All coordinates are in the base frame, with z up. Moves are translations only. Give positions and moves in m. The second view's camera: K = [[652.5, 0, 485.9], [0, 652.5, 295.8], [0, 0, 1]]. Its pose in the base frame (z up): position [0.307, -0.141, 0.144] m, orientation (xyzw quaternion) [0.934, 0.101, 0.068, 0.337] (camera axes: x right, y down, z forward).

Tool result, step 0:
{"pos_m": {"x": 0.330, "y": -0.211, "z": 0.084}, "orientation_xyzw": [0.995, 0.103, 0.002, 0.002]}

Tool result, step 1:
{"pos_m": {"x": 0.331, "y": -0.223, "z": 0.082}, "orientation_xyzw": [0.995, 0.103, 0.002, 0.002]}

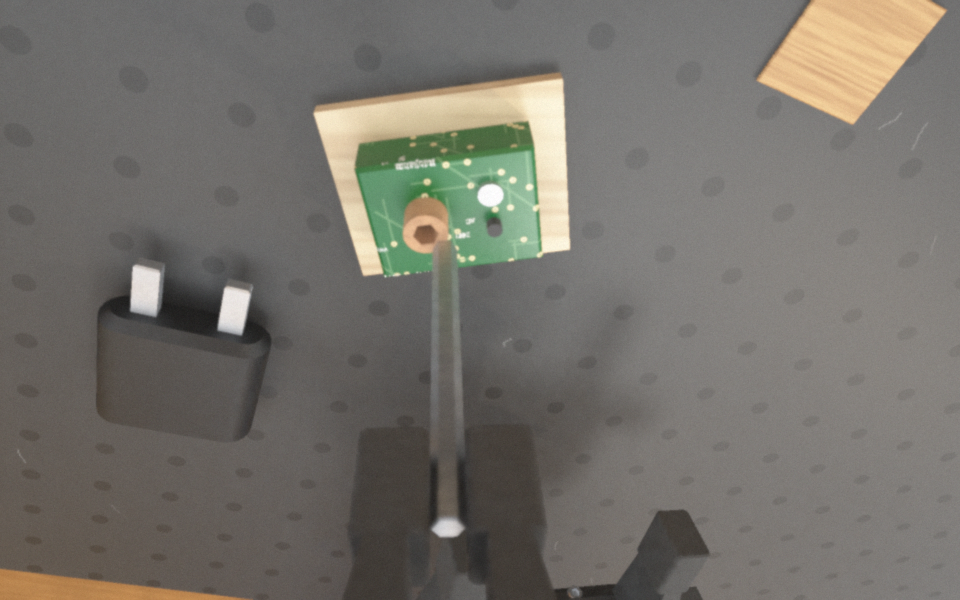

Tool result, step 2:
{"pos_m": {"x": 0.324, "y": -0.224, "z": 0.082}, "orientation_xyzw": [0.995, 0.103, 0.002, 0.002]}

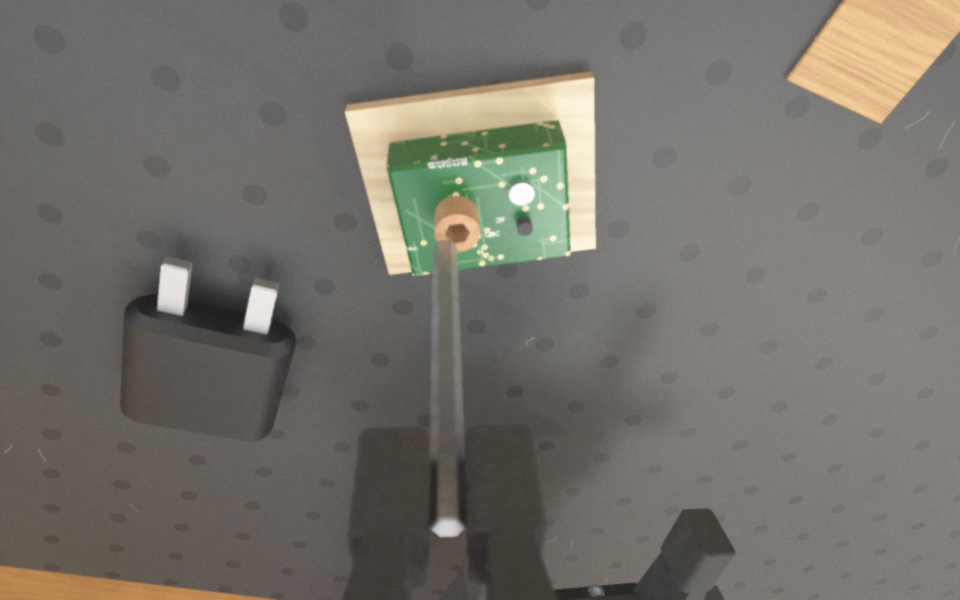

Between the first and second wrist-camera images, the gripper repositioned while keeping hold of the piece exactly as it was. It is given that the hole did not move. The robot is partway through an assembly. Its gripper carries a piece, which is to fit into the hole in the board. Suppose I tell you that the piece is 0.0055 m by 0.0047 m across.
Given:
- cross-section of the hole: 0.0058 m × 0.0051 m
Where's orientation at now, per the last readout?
[0.995, 0.103, 0.002, 0.002]
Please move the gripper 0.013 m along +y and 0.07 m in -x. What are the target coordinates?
{"x": 0.254, "y": -0.211, "z": 0.082}
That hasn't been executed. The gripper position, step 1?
{"x": 0.331, "y": -0.223, "z": 0.082}
